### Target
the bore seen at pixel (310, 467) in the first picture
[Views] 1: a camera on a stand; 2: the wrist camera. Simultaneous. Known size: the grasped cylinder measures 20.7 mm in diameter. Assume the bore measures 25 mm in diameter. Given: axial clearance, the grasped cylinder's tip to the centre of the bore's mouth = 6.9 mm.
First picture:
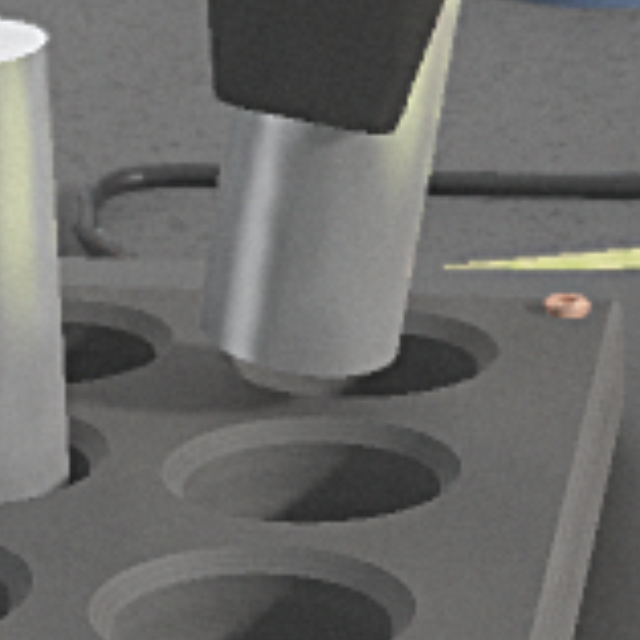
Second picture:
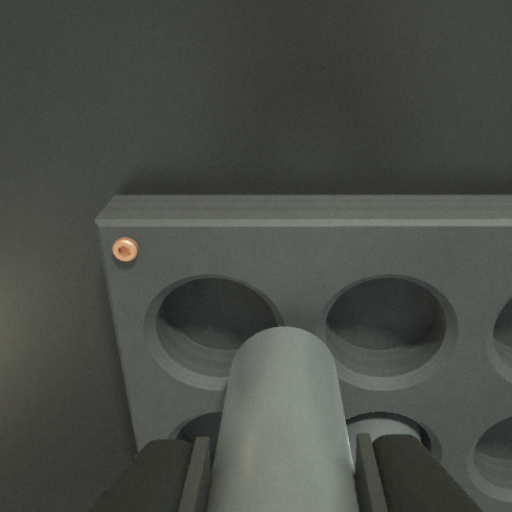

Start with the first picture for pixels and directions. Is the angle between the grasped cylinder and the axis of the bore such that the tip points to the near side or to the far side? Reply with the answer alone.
far side
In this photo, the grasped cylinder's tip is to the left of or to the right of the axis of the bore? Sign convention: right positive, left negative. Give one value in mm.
-0.8
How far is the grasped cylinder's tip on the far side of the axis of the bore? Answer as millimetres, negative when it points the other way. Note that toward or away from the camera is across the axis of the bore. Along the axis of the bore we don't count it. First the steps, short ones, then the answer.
The first picture: tip at (297,332), bore at (310,467)
The second picture: tip at (283,375), bore at (386,335)
Let g be the gap along the axis, d the offset away from the first picture's camera, and s the offset to the right in the first picture
s ≈ -0.8 mm
In the first picture it looks 13.9 mm out along the axis: 0.93 g + 0.36 d = 13.9
In the second picture it looks -21.1 mm across the axis (right is positive): -1.0 d + 0.03 s = -21.1
Solving: g = 6.8 mm, d = 21.1 mm
So: 21.1
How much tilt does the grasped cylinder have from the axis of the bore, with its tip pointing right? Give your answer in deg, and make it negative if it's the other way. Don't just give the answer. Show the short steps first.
Tip at (297,332)
20 mm back along its center line: (327,153)
If it were straight, that would be at (290,145)
The difference has a component of 35.9 px right
At about 10.0 px/mm, that's 35.9 / 10.0 = 3.6 mm
Its rear end leans asin(3.6 / 20) = 10° that way, so its tip points left
So: -10
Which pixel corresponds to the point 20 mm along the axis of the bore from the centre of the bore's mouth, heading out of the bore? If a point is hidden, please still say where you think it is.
(303,273)
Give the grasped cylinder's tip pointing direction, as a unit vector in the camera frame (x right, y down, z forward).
[-0.09, 0.93, 0.36]
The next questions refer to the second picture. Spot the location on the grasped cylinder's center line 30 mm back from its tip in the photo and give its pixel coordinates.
(283,484)
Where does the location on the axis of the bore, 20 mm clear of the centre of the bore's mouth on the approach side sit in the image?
(399,408)
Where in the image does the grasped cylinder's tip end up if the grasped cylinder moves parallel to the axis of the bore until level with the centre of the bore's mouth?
(285,352)
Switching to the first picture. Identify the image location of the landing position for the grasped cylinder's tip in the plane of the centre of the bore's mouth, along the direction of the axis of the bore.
(299,394)
